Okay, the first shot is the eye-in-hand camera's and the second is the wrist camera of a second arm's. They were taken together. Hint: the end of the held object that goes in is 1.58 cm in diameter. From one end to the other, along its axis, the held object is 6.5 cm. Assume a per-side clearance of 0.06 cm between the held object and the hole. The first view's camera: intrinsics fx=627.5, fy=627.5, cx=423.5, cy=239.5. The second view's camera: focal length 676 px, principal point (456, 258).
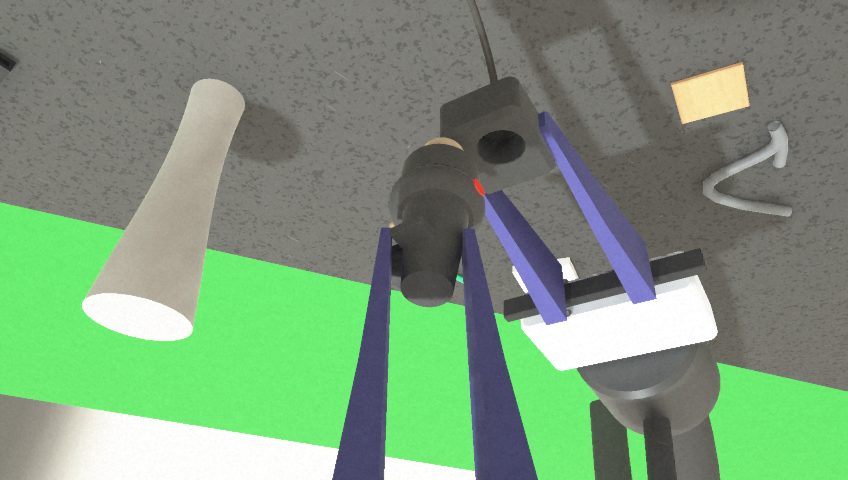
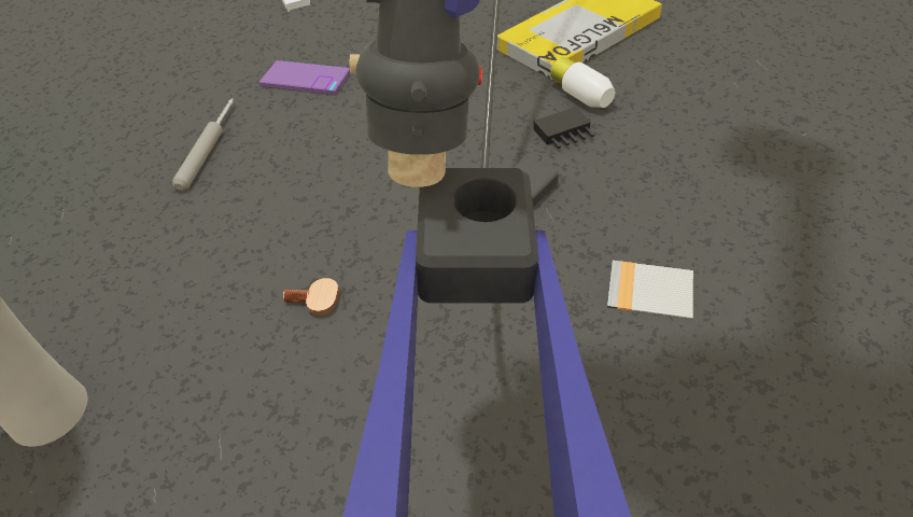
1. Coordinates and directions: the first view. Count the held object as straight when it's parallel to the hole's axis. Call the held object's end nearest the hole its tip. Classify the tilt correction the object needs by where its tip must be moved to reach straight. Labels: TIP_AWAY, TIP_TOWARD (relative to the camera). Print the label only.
TIP_TOWARD

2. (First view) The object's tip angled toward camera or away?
away

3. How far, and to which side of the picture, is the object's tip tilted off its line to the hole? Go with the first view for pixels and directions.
3° to the right

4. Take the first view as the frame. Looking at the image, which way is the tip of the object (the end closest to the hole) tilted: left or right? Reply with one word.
right

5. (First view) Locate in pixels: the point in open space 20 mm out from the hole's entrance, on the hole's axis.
(503, 191)

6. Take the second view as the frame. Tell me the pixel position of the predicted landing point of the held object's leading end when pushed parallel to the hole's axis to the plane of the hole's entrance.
(416, 178)

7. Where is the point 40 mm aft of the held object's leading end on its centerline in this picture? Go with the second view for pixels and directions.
(418, 27)

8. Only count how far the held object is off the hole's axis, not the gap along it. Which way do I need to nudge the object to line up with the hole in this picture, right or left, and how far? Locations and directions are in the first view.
Right, 21 mm

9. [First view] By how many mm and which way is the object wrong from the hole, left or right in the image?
21 mm left

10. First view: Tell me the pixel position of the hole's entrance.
(500, 148)

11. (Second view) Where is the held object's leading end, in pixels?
(416, 173)

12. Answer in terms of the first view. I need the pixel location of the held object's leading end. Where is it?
(442, 155)

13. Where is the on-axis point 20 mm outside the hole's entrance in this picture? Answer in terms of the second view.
(487, 139)

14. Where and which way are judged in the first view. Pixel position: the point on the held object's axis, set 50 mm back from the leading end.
(431, 252)

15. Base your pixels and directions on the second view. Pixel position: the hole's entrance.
(484, 199)

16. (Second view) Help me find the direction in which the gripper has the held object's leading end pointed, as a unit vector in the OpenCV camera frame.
[-0.05, 0.81, 0.58]

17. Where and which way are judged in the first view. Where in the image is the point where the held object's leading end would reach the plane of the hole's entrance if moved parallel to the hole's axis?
(442, 151)

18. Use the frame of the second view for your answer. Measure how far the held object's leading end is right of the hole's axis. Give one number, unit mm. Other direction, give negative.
-19
